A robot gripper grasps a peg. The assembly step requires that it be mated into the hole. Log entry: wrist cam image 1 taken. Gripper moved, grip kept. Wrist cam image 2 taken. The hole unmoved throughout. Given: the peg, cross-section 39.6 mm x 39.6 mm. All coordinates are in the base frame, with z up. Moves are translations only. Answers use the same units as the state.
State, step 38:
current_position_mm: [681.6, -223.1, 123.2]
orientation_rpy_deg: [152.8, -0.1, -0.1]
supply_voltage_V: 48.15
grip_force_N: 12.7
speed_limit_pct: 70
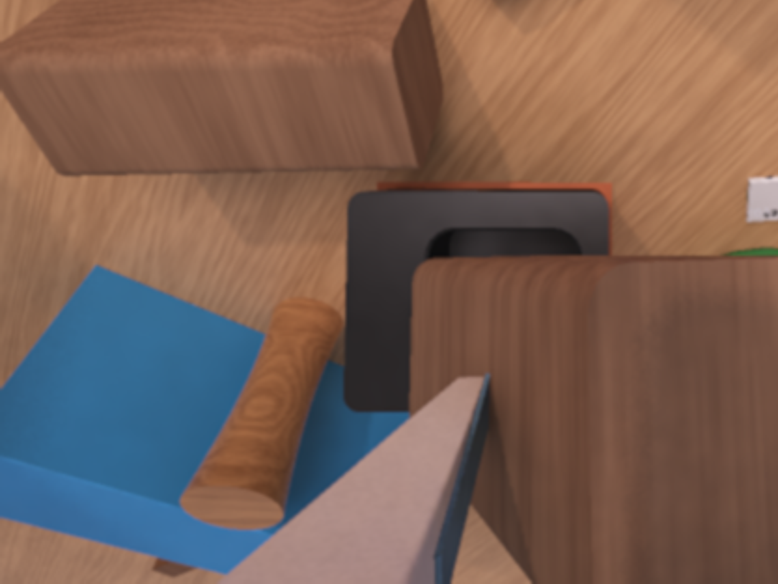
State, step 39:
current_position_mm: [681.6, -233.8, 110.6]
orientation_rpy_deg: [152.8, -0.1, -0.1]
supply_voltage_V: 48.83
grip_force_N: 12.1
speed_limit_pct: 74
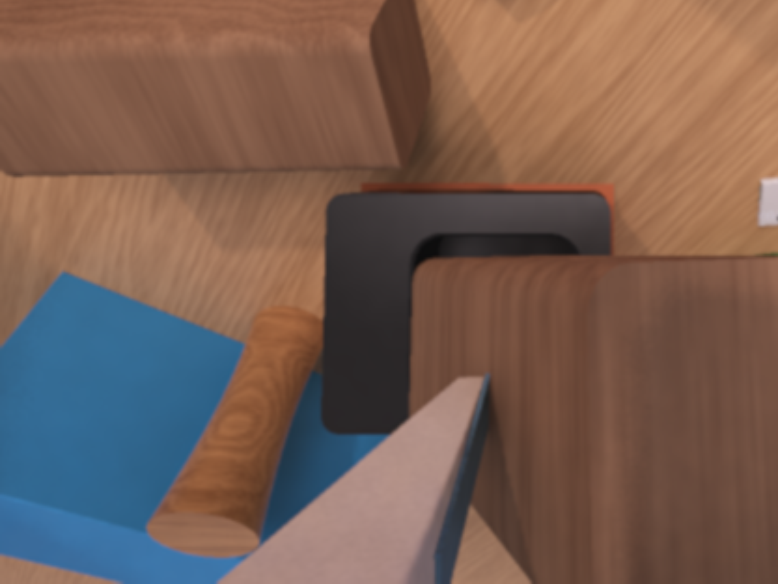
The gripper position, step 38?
[681.6, -223.1, 123.2]
